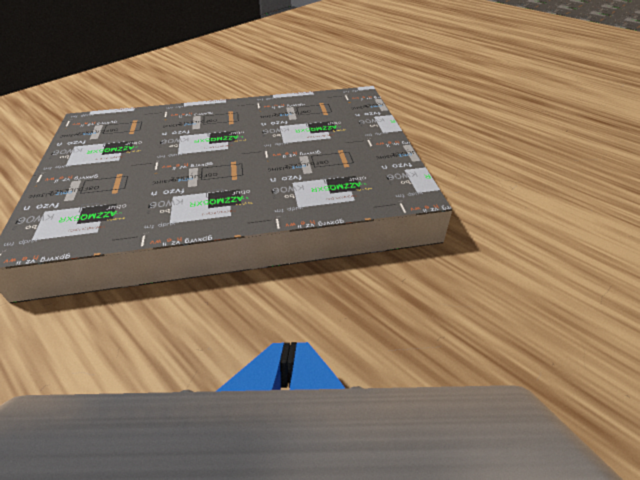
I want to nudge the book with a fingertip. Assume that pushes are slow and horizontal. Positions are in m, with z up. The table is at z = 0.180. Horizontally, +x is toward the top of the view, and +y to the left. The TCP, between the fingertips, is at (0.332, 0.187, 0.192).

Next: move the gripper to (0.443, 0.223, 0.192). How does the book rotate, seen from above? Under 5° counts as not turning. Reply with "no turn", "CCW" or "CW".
no turn

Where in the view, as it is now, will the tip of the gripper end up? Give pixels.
(231, 166)

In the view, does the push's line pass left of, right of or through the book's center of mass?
Through it

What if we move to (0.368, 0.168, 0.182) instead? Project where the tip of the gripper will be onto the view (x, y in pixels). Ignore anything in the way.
(340, 288)

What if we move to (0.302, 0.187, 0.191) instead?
(284, 451)

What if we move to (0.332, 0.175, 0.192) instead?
(326, 353)

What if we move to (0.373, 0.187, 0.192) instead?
(296, 263)
